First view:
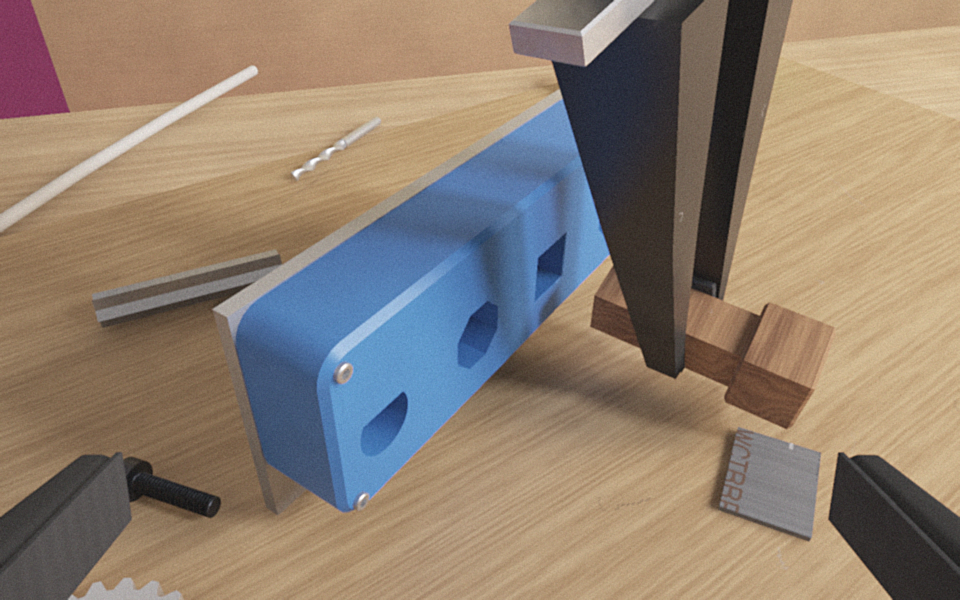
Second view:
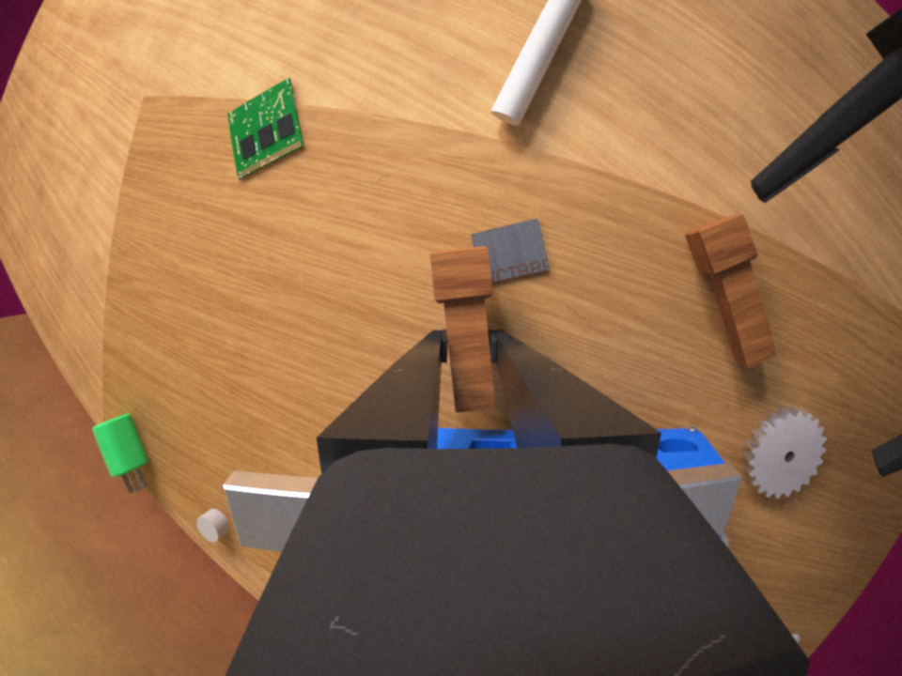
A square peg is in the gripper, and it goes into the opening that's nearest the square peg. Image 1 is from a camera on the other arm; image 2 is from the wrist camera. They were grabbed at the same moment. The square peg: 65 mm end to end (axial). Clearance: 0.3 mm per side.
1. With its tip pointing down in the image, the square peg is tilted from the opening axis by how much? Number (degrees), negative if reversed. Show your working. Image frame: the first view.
Tip at (603, 293)
50 mm back along its center line: (762, 359)
If it were straight, that would be at (762, 356)
The difference has a component of 2.6 px down in the image
At about 3.52 px/mm, that's 2.6 / 3.52 = 0.7 mm
Its tail end leans asin(0.7 / 50) = 1° that way, so its tip points up in the image
Final answer: -1
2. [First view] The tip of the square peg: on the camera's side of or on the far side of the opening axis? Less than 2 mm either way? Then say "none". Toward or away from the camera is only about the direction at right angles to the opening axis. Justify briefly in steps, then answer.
The first view: tip at (603, 293), opening at (550, 267)
The second view: tip at (474, 406), opening at (489, 447)
Let g be the gap along the axis, d the offset away from the first view's camera, and s the offset downward in the first view
s ≈ 1.3 mm
In the first view it looks 18.1 mm out along the axis: 0.93 g + 0.37 d = 18.1
In the second view it looks -5.7 mm across the axis (right is positive): -0.66 d + 0.75 s = -5.7
Solving: g = 15.4 mm, d = 10.1 mm
Final answer: far side
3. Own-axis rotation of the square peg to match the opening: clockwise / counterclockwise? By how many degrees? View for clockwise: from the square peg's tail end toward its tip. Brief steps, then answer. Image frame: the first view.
Across its tip, its midline runs from (592, 311) to (614, 275)
Matched to the opening, that would run from (592, 307) to (613, 279)
So it's rolled about 14° counterclockwise
Final answer: clockwise, 14°
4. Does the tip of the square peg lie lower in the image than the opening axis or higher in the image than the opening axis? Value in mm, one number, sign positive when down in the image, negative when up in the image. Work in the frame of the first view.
1.3
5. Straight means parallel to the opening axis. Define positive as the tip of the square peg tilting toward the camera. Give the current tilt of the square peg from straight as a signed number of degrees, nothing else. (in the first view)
6
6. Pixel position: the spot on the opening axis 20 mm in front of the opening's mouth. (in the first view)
(609, 290)
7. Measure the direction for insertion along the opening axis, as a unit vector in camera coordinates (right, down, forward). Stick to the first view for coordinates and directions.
[-0.82, -0.36, 0.44]
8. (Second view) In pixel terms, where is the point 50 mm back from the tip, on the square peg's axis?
(462, 287)
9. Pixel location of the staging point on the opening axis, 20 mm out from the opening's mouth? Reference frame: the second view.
(488, 401)
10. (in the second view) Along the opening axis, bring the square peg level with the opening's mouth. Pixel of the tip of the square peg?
(475, 440)
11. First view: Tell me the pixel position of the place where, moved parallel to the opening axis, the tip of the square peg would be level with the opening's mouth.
(560, 276)
